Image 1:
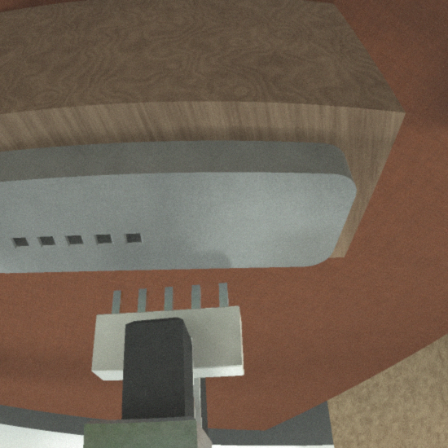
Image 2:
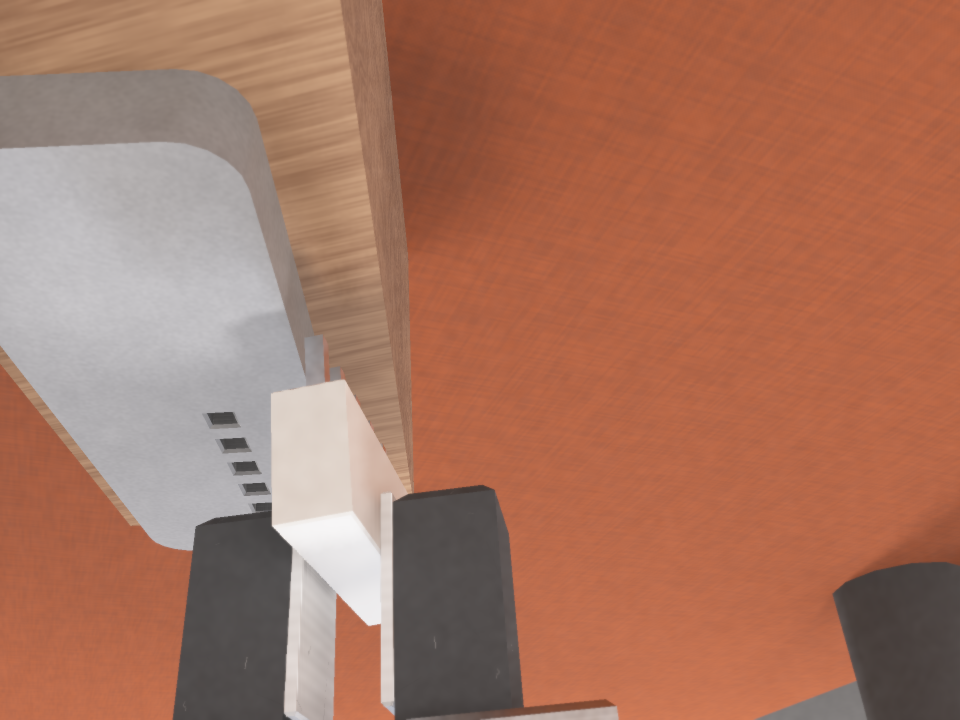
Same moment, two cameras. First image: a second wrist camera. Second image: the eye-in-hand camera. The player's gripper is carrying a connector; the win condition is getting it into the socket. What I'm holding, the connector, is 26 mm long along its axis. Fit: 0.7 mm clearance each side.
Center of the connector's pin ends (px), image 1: x=169, y=288
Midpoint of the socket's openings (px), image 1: x=75, y=241
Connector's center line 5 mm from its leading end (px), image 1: x=169, y=303
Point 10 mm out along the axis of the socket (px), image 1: x=69, y=272
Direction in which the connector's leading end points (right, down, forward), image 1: [-0.03, -0.87, 0.50]
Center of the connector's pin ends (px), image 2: x=349, y=400
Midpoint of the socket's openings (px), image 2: x=244, y=468
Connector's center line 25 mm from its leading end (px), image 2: x=360, y=568
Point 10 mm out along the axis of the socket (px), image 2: x=239, y=524
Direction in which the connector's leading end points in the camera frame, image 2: [-0.13, -0.84, 0.53]
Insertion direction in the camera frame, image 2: [-0.06, -0.83, 0.55]
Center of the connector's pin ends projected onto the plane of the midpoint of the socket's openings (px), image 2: x=350, y=383
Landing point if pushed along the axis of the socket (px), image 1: x=169, y=280
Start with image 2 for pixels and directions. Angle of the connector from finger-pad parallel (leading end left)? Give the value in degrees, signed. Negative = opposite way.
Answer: 4
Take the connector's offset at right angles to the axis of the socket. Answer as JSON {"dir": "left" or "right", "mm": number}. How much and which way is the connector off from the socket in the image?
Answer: {"dir": "right", "mm": 15.2}
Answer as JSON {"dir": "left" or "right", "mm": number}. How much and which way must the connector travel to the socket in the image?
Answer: {"dir": "left", "mm": 15.2}
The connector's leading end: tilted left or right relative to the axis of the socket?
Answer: Left
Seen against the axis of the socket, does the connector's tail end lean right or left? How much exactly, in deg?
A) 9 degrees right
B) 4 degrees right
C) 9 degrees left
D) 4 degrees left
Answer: B
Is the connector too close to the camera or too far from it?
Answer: Too close
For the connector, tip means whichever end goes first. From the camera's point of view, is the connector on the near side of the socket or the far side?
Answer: The near side.
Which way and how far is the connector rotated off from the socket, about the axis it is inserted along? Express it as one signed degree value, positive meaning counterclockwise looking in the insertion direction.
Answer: +9°
